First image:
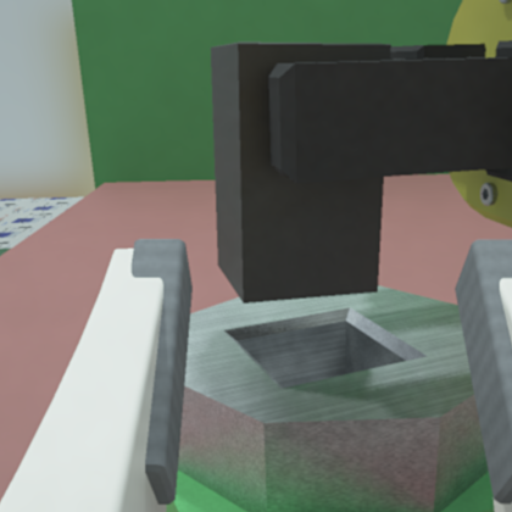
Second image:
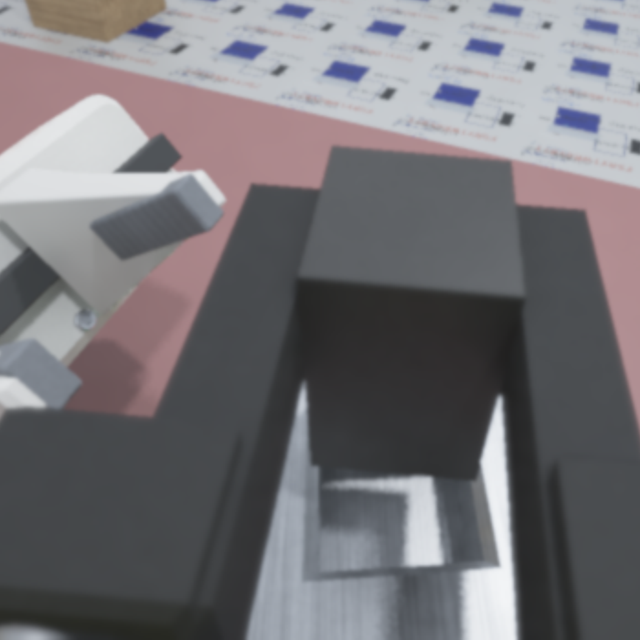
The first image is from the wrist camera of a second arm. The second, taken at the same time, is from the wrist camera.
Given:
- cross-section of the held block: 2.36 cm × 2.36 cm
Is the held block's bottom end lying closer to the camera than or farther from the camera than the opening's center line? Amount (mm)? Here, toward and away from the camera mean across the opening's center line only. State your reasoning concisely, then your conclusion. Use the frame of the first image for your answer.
The first image: bottom at (292, 278), opening at (319, 342)
The second image: bottom at (399, 401), opening at (395, 478)
Let g be the gap along the axis, d the offset away from the first image's camera, and s the offset to the right in the first image
s ≈ -5.0 mm
In the first image it looks 11.7 mm out along the axis: 0.92 g + 0.39 d + 0.01 s = 11.7
In the second image it looks -0.4 mm across the axis (right is positive): 0.96 d - 0.29 s = -0.4
Solving: g = 13.6 mm, d = -1.9 mm
So: Closer, 1.9 mm
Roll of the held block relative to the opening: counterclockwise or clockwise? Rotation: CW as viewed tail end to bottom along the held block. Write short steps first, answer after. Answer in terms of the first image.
Across its bottom, its midline runs from (229, 283) to (353, 274)
Matched to the opening, that would run from (232, 286) to (349, 271)
So it's rolled about 9° clockwise
So: Clockwise
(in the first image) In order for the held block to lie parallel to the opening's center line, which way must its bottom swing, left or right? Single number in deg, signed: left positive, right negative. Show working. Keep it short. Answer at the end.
Bottom at (292, 278)
30 mm back along its center line: (294, 106)
If it were straight, that would be at (289, 107)
The difference has a component of 4.5 px right
At about 5.97 px/mm, that's 4.5 / 5.97 = 0.8 mm
Its tail end leans asin(0.8 / 30) = 2° that way, so its bottom points left
So: -2
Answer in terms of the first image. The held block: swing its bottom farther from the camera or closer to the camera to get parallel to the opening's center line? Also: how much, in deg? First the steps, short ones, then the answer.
If it were straight, the held block would be seen about 72° from end-on
It's seen about 73° from end-on
Its tail end leans 73 - 72 = 1° farther from the camera, so its bottom points closer to the camera
So: Farther, 1 degree
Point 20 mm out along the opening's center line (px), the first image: (319, 241)
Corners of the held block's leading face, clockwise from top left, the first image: (217, 266), (332, 258), (377, 292), (243, 304)
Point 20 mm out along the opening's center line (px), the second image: (401, 407)
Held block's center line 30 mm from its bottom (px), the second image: (411, 267)
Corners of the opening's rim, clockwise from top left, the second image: (319, 413), (460, 407), (486, 555), (315, 566)
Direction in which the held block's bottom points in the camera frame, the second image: [-0.05, 0.76, 0.65]
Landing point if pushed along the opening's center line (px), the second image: (395, 448)
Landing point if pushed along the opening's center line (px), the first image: (294, 346)
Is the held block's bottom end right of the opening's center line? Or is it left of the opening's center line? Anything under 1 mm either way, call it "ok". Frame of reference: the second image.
ok
